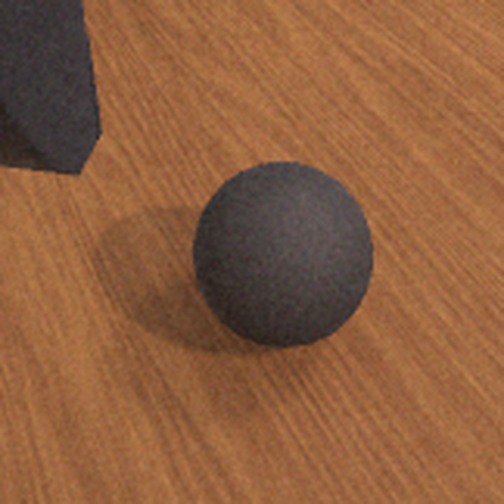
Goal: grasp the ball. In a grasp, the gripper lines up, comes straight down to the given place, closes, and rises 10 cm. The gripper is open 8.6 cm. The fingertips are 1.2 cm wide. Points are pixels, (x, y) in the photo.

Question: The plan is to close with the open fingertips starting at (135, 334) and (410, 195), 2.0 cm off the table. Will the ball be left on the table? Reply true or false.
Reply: false
